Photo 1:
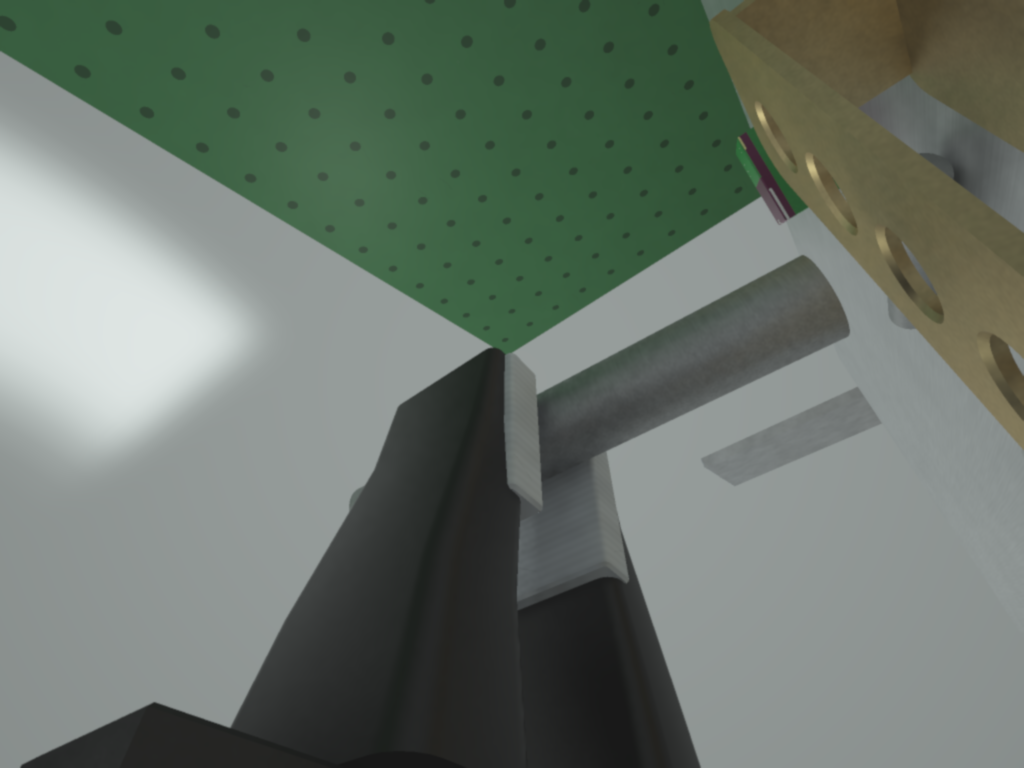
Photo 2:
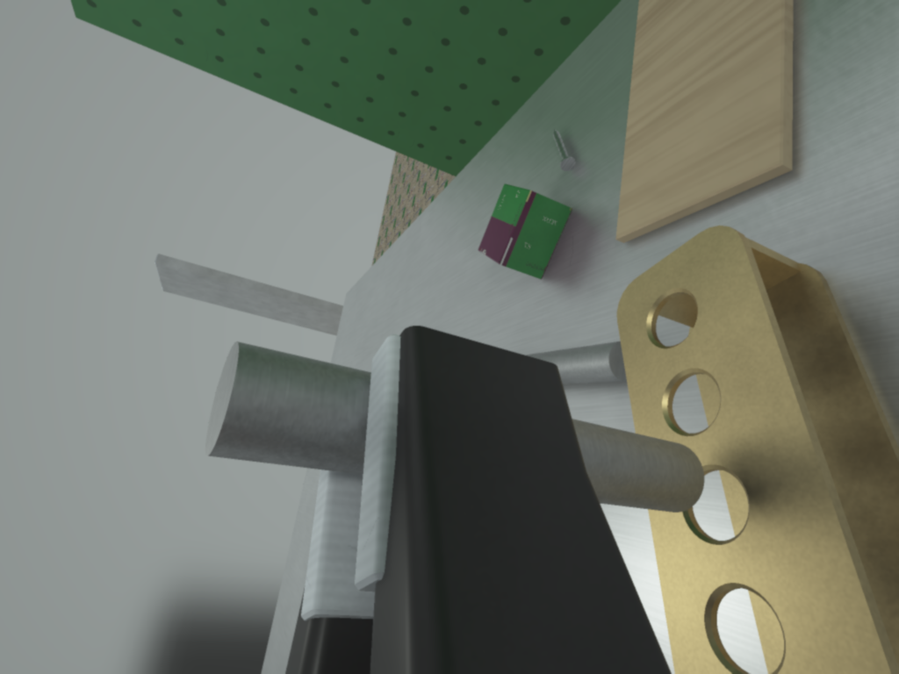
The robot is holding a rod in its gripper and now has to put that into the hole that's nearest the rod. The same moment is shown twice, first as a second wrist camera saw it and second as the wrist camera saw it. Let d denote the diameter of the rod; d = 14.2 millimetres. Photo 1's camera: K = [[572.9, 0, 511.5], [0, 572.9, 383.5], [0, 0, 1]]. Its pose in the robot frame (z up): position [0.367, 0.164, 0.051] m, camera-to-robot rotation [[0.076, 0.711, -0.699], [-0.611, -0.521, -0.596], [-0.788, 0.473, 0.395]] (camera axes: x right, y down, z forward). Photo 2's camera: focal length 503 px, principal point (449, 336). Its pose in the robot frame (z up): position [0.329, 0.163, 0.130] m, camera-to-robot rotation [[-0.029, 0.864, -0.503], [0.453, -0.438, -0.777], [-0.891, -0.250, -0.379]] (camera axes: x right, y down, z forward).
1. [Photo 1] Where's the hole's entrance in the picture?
(908, 273)

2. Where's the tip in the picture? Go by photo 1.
(823, 296)

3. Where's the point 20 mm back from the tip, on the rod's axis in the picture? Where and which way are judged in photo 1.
(700, 357)

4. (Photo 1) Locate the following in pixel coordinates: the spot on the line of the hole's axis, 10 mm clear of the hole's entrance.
(835, 311)

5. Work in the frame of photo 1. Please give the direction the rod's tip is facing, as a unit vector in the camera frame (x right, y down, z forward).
[0.84, -0.46, -0.29]

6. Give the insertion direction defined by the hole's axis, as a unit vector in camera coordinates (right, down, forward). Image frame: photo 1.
[0.79, -0.47, -0.40]

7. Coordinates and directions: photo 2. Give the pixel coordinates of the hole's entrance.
(713, 503)

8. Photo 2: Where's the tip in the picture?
(672, 476)

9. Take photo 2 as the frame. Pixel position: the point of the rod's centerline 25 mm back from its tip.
(587, 461)

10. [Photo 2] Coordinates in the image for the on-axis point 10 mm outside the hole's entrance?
(678, 497)

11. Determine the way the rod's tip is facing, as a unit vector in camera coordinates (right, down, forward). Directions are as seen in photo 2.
[0.84, 0.24, 0.49]

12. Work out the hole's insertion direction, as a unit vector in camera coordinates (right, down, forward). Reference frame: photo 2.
[0.89, 0.25, 0.38]

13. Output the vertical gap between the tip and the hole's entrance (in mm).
10.0

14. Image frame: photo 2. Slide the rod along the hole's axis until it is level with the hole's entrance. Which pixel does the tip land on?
(705, 483)

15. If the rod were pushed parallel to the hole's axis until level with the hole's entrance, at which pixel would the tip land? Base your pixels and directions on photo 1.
(892, 259)

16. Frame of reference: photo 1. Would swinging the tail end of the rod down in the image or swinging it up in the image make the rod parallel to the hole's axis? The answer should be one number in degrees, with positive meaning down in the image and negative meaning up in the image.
+1

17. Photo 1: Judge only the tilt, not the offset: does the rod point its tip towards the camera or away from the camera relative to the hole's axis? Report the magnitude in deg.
7 degrees away

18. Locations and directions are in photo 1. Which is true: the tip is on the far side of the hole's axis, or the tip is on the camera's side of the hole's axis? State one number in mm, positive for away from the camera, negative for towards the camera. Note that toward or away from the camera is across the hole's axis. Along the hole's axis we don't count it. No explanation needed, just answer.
+3.4

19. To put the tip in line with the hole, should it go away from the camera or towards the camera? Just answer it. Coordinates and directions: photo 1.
towards
